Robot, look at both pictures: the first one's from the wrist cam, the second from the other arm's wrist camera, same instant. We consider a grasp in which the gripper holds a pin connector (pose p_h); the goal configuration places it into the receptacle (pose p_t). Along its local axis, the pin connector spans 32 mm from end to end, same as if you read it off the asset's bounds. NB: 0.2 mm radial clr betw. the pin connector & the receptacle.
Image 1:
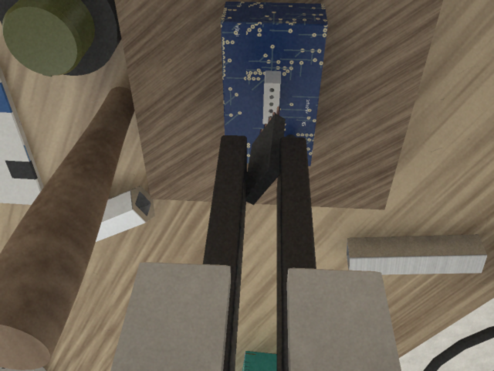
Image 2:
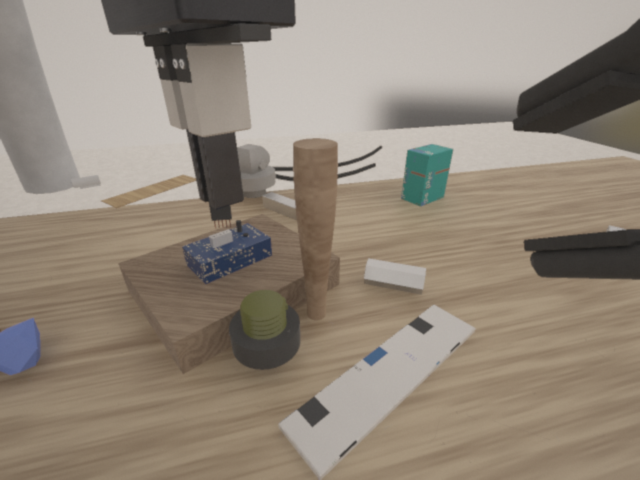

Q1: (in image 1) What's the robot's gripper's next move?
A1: Tilt the pin connector's back end 3 degrees right, pivoting on its tip. Twist it 29 degrees counterclockwise, as seen from its back end. Move the pin connector 2.7 mm to the near side. Then guide it straight in.
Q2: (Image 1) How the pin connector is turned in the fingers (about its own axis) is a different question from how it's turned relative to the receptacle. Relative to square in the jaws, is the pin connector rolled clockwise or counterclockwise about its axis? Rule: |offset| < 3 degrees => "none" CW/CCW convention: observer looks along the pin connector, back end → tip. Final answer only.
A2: clockwise
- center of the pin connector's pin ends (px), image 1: (270, 119)
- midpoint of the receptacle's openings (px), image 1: (271, 104)
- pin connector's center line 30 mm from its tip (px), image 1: (261, 183)
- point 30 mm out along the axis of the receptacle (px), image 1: (268, 165)
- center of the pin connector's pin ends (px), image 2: (223, 227)
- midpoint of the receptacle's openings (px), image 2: (220, 233)
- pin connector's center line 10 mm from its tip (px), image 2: (221, 214)
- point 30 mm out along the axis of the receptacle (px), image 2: (213, 194)
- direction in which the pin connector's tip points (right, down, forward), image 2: [-0.03, 0.84, 0.54]
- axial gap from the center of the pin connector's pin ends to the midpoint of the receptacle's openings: 4.2 mm
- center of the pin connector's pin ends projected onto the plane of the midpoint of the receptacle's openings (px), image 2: (224, 232)
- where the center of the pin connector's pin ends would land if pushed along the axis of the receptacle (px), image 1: (270, 111)
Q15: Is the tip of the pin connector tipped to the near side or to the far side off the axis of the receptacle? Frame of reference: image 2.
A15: far side
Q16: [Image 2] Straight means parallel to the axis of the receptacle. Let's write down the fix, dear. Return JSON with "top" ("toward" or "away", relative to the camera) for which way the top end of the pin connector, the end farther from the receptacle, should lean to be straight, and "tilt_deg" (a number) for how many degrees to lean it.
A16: {"top": "away", "tilt_deg": 3}
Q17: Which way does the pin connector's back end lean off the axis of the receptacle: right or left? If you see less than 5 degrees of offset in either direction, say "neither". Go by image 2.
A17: neither
